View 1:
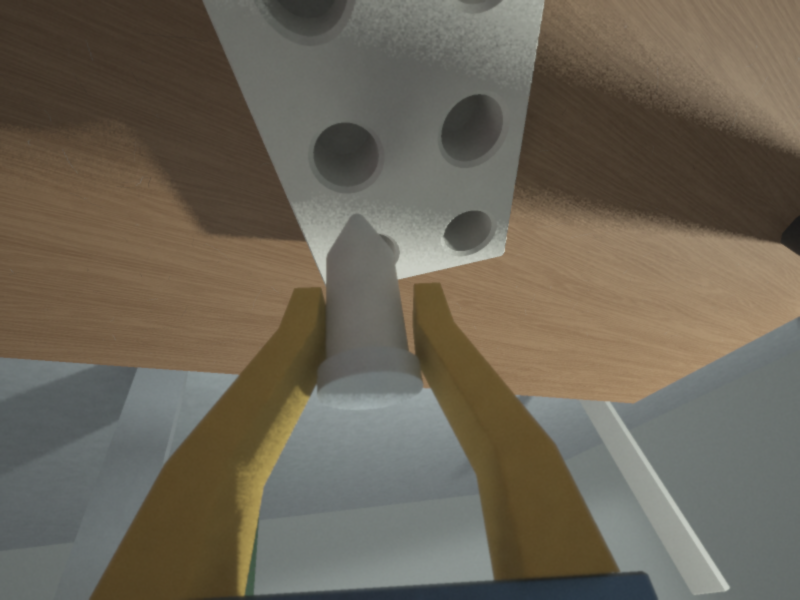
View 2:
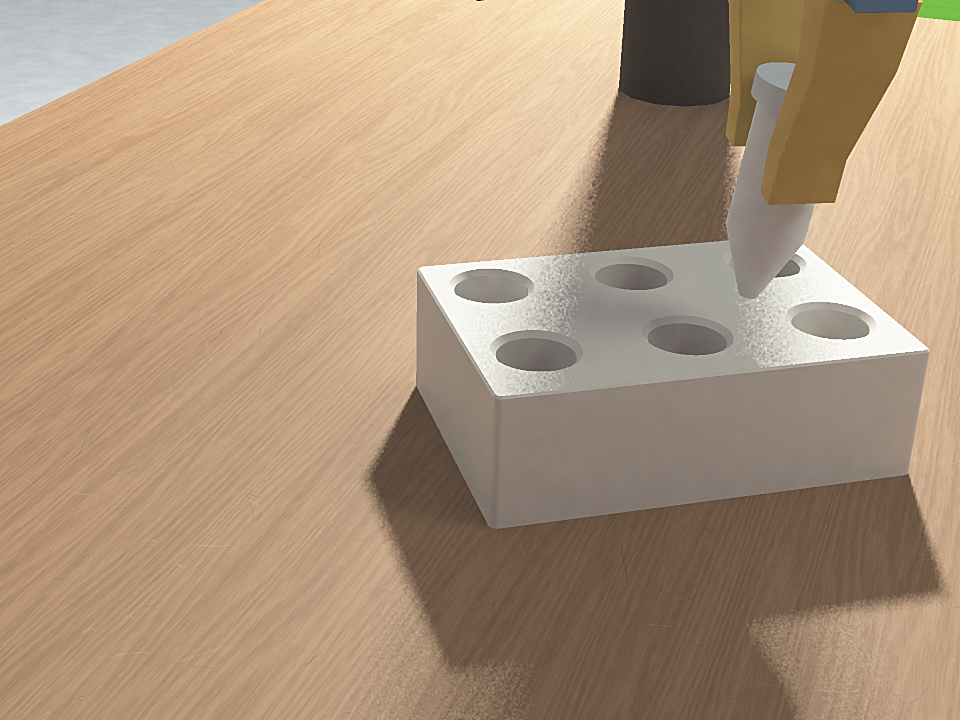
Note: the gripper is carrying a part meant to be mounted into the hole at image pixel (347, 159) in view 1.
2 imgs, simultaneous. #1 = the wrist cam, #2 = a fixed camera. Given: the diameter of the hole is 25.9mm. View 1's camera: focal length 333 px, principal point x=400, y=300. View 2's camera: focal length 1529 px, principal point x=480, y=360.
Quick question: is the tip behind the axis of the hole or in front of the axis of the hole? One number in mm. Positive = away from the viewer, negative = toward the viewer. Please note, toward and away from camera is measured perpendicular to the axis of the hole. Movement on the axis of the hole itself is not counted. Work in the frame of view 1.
+19.2
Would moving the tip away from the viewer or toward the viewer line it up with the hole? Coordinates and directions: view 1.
Toward
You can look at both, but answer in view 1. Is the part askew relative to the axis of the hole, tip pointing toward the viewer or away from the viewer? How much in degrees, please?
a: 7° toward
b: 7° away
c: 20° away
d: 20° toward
a
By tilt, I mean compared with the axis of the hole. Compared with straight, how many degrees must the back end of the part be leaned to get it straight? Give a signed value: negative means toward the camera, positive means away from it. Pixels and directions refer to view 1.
-7°
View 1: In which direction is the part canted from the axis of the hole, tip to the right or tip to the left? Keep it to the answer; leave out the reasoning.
Right
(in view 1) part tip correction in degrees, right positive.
-4
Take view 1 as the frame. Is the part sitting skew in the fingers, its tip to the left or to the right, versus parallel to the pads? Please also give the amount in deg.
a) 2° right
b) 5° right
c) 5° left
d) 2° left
c
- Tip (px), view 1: x=357, y=219
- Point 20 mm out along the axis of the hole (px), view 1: x=352, y=185
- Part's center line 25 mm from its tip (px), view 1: x=360, y=265
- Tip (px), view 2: x=747, y=294
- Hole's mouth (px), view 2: x=687, y=334
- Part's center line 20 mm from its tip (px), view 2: x=763, y=238
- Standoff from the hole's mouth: 13.4 mm
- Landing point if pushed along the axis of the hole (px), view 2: x=743, y=331
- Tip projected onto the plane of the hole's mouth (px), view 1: x=353, y=201
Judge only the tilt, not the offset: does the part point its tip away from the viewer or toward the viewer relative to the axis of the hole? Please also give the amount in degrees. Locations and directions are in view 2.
1° away
